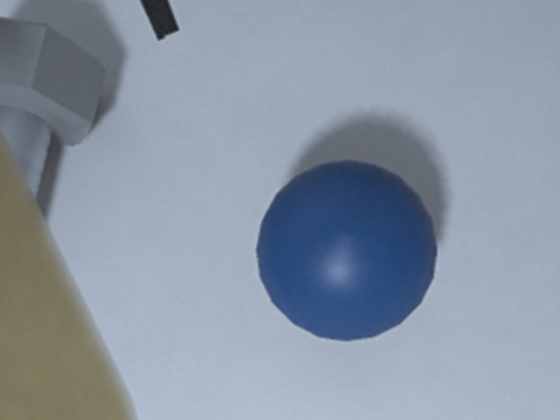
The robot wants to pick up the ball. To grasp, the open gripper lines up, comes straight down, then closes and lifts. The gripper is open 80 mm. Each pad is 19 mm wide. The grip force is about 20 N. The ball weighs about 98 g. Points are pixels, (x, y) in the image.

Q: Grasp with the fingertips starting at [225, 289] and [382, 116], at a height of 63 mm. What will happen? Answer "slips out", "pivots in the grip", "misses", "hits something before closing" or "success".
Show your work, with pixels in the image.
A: Way in: clear.
The fingers overlap it by 3 mm from their tips.
They meet a corner or a slope.
That's too steep for friction to hold.
Answer: slips out
